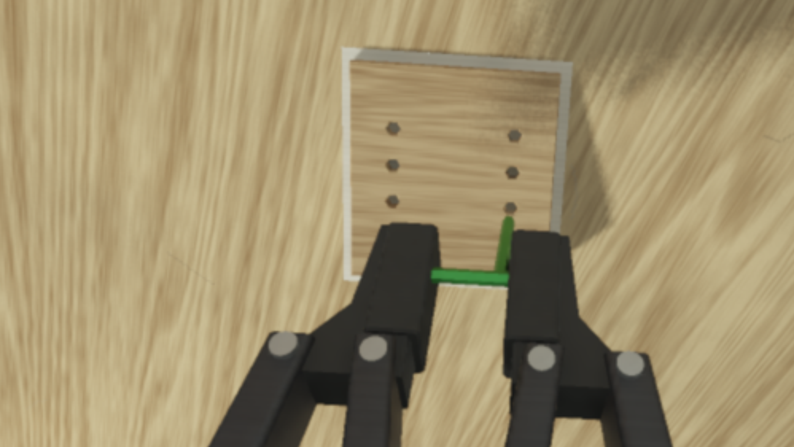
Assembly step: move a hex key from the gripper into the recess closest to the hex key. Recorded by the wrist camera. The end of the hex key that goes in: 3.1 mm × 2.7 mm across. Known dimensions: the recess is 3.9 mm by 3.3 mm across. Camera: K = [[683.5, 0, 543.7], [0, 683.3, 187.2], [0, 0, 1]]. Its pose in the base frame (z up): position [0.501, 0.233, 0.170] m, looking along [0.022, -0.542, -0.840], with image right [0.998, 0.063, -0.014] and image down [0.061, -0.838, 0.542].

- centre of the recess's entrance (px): (510, 208)
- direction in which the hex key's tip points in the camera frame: [-0.01, -0.26, 0.97]
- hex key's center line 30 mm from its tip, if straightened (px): (502, 265)
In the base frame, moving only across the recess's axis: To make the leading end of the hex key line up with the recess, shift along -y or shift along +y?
-y
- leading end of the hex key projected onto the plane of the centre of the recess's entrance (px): (511, 199)
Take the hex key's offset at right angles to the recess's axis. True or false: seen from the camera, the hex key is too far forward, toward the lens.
True
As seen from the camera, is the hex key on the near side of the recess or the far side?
near
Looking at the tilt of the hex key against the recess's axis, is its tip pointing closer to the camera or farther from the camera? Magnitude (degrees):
0°
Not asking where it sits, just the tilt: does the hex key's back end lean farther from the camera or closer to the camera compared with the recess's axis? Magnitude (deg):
0°
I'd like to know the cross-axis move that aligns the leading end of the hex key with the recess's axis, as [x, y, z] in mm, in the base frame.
[-0.1, -2.3, 0.8]
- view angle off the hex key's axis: 18°
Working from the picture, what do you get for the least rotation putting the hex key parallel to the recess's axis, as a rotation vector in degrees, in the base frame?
[0, 0, 0]
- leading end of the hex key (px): (508, 220)
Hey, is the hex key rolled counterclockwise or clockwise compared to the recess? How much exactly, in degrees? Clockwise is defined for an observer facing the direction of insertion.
Can't tell exactly from this view: probably between 12° clockwise and 23° counterclockwise. I'd look again from closer, or from another side.
